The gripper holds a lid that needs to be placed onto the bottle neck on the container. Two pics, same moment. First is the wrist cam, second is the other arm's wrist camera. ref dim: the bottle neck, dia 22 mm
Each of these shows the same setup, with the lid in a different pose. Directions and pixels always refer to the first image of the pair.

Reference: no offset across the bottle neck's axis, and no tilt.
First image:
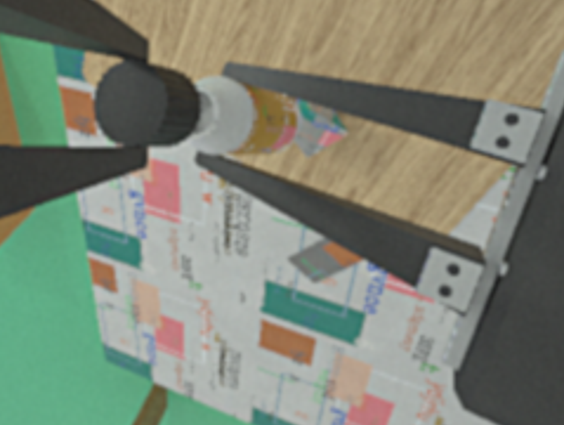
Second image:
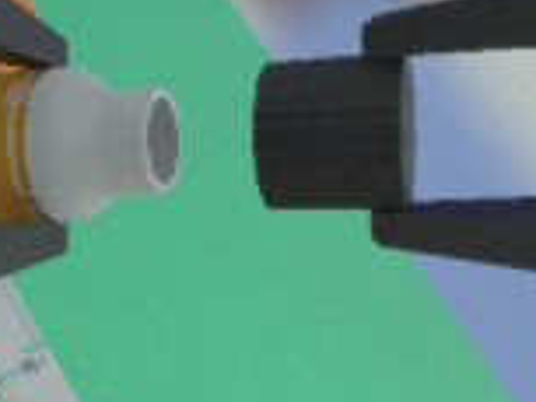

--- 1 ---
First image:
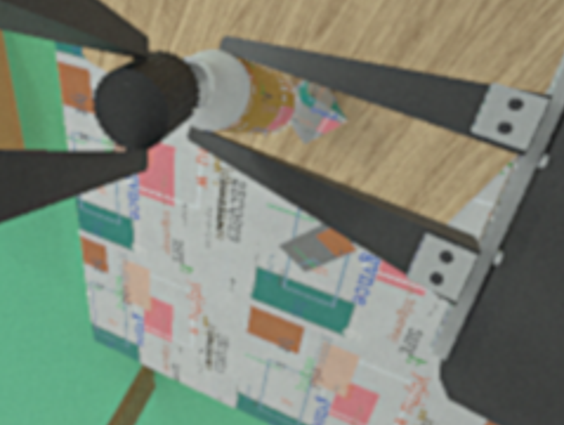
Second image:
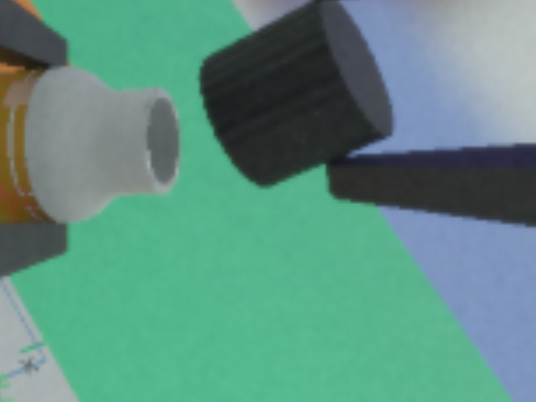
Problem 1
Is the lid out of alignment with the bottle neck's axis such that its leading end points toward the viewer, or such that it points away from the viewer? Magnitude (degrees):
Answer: 6° away
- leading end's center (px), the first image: (163, 88)

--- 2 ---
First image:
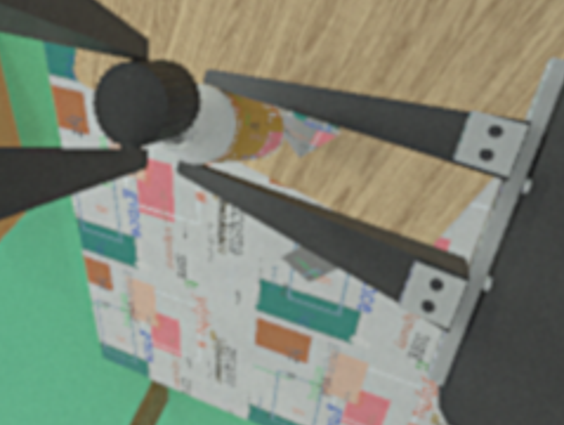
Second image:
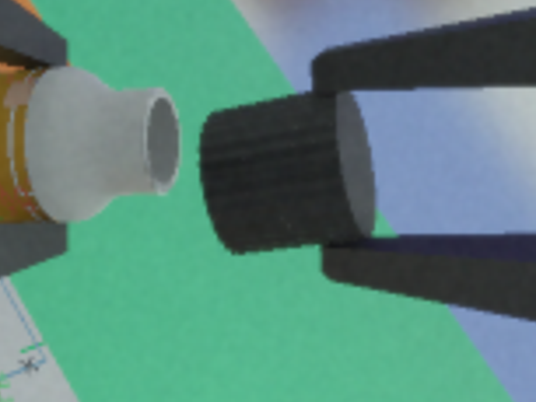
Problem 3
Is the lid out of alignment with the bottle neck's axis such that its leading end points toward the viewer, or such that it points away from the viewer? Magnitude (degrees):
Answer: 2° away
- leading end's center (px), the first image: (165, 99)

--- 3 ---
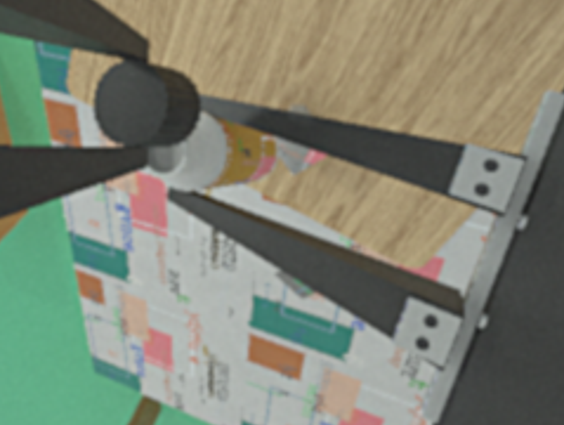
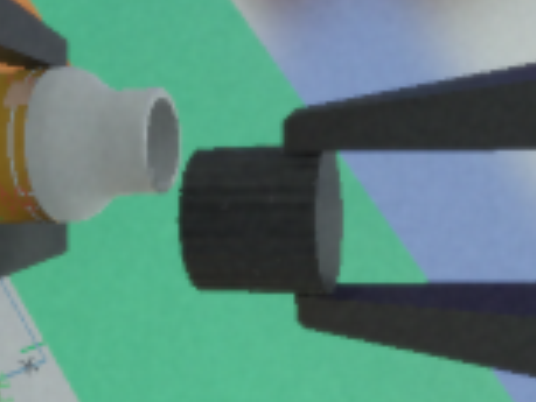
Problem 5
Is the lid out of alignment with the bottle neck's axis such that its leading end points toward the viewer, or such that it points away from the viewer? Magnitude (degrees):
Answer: 0°
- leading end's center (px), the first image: (166, 107)
